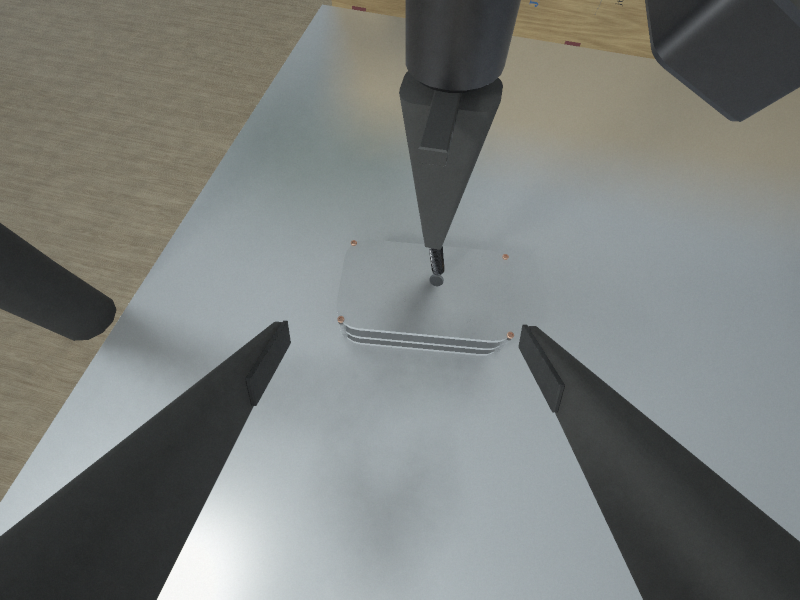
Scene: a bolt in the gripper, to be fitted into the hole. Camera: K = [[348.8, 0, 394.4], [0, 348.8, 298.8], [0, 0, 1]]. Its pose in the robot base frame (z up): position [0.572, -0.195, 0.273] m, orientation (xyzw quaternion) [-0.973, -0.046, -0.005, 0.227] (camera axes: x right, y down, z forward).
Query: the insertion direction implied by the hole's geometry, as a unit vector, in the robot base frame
[0.00, 0.00, -1.00]
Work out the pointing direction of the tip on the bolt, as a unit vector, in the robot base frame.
[0.20, -0.04, -0.98]
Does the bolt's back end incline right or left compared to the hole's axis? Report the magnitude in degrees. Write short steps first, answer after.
Tip at (438, 270)
20 mm back along its center line: (436, 255)
If it were straight, that would be at (442, 256)
The difference has a component of 5.7 px left
At about 1.39 px/mm, that's 5.7 / 1.39 = 4.1 mm
Its back end leans asin(4.1 / 20) = 12° that way, so its tip points right
Answer: 12° left
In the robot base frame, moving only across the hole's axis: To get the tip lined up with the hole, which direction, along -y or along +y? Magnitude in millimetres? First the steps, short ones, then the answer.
Move right ≈ 0.8 mm, along [0.98, -0.20, 0.00]
Move farther from the camera ≈ -5.2 mm, along [0.20, 0.98, 0.00]
y: 0.8 × -0.2 + -5.2 × 0.98 = -5.3 mm
Answer: 5.3 mm -y
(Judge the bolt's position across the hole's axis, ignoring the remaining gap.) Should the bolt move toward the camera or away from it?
toward
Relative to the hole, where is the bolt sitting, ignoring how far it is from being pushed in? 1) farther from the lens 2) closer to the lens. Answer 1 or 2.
1
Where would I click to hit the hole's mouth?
(436, 280)
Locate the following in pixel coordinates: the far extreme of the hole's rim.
(438, 274)
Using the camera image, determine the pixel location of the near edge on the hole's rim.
(435, 286)
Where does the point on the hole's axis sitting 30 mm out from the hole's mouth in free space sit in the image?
(442, 259)
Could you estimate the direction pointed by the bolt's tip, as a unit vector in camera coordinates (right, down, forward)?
[0.17, 0.49, 0.86]
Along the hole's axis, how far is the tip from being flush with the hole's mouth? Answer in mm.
5.9 mm
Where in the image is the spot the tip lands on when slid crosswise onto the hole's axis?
(437, 276)
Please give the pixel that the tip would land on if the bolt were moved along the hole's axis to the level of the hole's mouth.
(437, 274)
